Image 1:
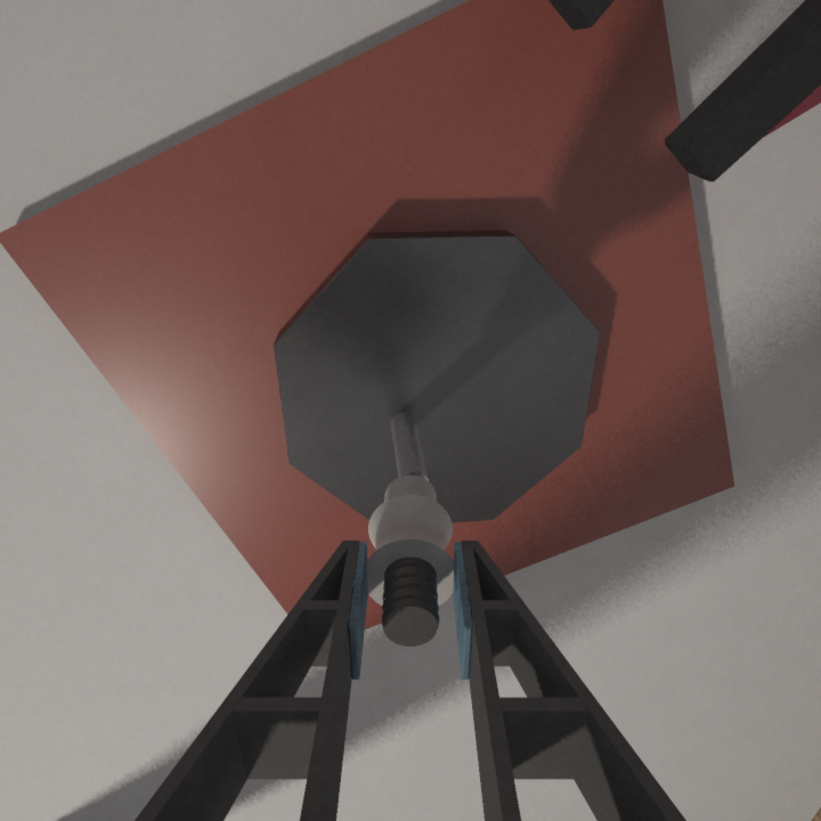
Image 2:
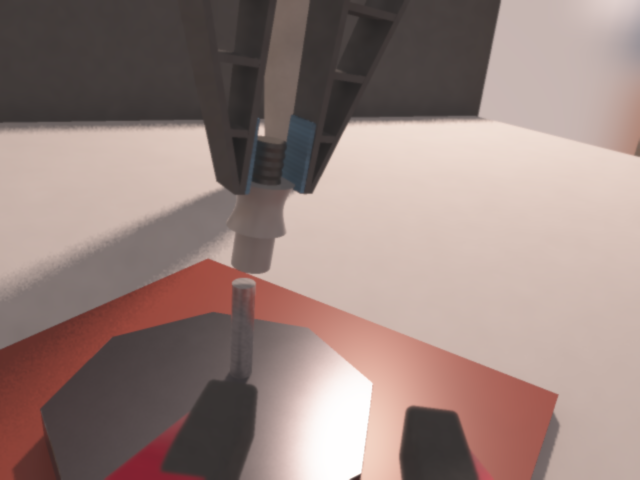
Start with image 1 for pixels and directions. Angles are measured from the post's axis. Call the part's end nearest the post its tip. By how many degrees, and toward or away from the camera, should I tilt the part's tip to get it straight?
2.7 degrees, toward the camera.
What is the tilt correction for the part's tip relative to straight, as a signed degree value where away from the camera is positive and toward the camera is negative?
-2.7°
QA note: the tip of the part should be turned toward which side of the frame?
Left
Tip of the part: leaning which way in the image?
Right
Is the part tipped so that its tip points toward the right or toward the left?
Its tip points toward the right.
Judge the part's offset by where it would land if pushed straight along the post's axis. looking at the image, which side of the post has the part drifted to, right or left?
left
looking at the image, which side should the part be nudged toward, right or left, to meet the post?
right
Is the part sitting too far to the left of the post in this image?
Yes
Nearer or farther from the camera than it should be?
nearer
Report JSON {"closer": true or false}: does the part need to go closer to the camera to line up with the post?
{"closer": false}
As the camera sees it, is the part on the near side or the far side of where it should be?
the near side
